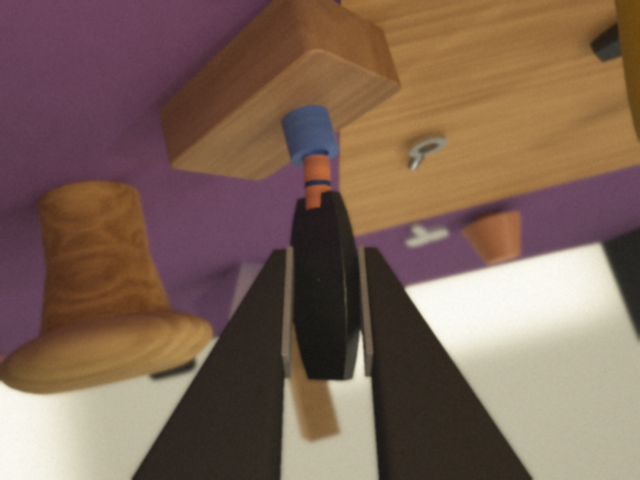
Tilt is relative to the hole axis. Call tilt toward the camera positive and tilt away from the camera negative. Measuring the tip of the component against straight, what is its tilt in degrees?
+5°

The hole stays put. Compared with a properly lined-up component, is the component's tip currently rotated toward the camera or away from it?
The tip is rotated 5° toward the camera.

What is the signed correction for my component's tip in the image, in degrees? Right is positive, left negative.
-11°

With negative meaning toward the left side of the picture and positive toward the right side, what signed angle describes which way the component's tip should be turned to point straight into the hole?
-11°
